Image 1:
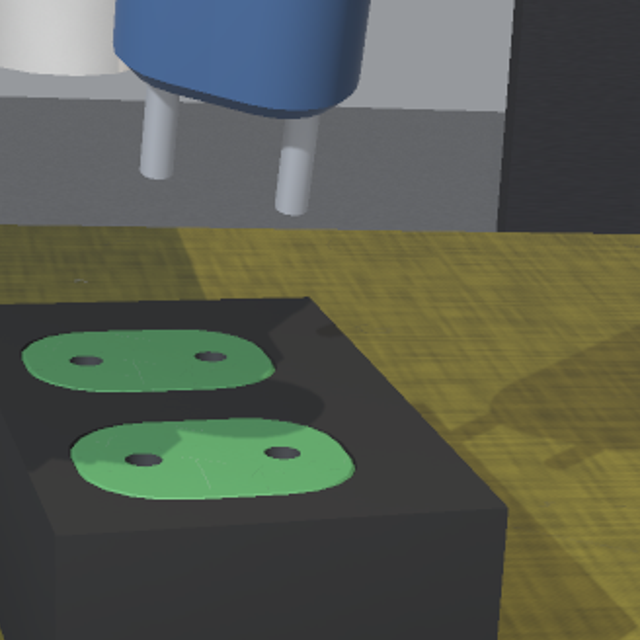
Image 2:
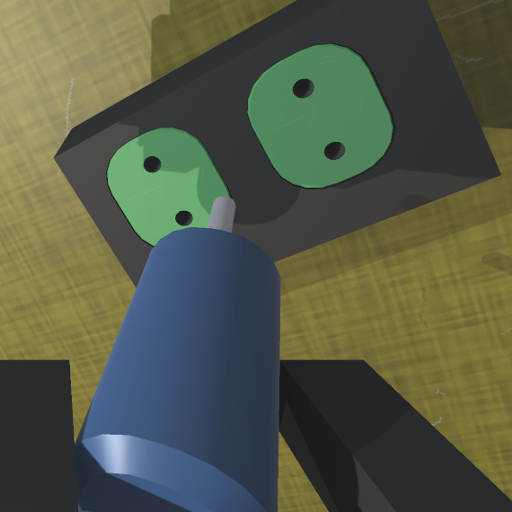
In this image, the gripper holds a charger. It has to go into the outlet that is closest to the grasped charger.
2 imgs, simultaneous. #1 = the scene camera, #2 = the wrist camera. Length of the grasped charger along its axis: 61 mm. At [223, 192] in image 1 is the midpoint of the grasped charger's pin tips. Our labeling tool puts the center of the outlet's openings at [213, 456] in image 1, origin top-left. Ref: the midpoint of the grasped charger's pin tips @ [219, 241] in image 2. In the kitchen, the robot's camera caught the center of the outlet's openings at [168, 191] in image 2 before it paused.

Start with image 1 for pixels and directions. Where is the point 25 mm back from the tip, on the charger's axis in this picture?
[241, 19]
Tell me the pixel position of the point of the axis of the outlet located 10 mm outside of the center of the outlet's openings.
[216, 386]
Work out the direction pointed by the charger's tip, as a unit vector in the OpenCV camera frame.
[-0.18, 0.82, 0.55]
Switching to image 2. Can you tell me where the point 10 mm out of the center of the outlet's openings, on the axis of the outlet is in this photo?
[169, 205]
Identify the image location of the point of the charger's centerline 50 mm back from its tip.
[176, 457]
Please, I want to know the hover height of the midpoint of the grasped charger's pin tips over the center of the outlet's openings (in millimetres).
33.8 mm
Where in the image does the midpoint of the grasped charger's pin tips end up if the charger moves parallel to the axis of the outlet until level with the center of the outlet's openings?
[204, 183]
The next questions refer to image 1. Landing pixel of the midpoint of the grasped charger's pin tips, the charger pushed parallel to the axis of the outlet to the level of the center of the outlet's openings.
[215, 430]
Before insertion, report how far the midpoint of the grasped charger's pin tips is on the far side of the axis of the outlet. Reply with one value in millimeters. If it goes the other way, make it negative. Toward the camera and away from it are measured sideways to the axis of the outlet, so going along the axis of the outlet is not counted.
10.3
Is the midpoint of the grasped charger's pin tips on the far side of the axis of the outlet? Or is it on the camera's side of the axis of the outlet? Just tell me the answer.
far side
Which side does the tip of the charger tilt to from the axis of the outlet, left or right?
left
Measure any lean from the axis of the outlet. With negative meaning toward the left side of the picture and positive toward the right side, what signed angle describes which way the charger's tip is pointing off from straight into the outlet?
-4°
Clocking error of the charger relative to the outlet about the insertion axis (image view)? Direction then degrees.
CW 32 deg
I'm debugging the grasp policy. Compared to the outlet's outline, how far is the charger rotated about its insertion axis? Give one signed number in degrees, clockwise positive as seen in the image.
32°
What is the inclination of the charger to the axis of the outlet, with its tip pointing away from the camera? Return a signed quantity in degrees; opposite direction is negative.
14
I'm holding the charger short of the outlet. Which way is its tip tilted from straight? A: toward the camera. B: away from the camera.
B
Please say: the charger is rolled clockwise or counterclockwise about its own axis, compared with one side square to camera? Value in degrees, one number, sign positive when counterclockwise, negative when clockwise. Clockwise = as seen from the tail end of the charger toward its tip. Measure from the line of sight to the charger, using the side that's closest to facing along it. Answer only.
-17
